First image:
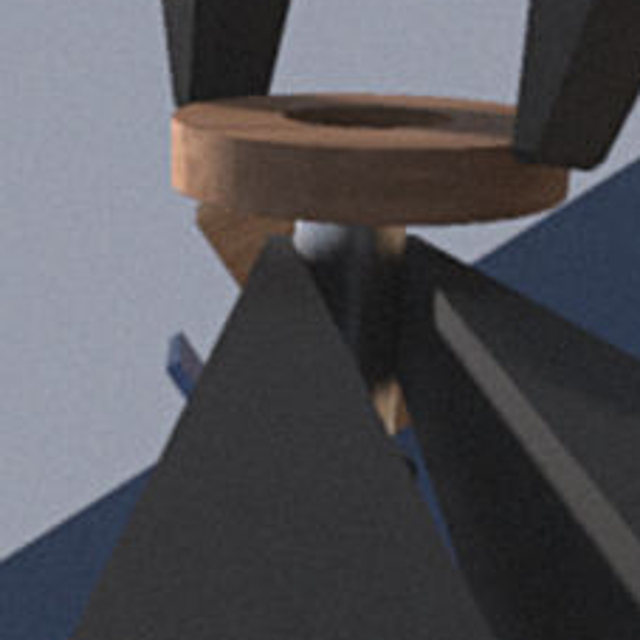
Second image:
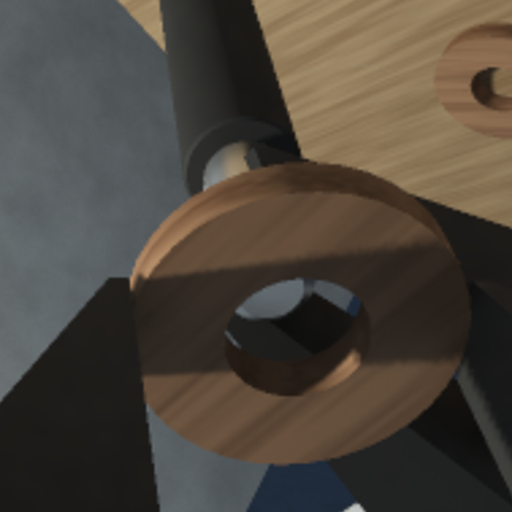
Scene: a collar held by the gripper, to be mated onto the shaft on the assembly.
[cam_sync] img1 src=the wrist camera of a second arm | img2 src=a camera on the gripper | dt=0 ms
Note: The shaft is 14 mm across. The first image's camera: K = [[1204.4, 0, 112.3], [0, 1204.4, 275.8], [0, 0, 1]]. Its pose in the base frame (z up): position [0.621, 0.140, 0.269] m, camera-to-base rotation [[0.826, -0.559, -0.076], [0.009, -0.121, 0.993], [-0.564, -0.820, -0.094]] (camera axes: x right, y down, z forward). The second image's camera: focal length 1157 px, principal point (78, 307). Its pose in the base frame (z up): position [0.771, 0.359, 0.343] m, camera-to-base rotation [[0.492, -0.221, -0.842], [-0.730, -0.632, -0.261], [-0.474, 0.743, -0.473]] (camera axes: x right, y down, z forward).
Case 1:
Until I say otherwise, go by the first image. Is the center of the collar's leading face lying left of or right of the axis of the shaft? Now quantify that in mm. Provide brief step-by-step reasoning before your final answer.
Leading end at (363, 184), shaft at (352, 193)
Gap along the axis ≈ 1.8 mm
Pushed straight on, it lands at (362, 198)
Its miss has a component of 11.0 px right
Scale that way ≈ 8.02 px/mm
Offset = 11.0 / 8.02 = 1.4 mm
=> Right, 1.4 mm

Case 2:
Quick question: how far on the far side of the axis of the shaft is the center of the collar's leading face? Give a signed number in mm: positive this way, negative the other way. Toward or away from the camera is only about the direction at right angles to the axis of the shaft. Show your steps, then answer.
The first image: leading end at (363, 184), shaft at (352, 193)
The second image: leading end at (289, 305), shaft at (269, 290)
Let g be the gap along the axis, d the offset away from the first image's camera, and s the offset to the right in the first image
s ≈ 1.4 mm
In the first image it looks 1.2 mm out along the axis: 0.98 g + 0.2 d = 1.2
In the second image it looks 2.7 mm out along the axis: 0.58 g - 0.76 d - 0.29 s = 2.7
Solving: g = 1.8 mm, d = -2.7 mm
=> -2.7
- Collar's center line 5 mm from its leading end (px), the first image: (365, 144)
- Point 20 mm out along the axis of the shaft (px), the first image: (359, 35)
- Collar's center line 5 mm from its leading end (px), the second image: (294, 325)
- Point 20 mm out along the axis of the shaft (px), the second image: (288, 374)
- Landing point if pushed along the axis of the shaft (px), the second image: (287, 298)
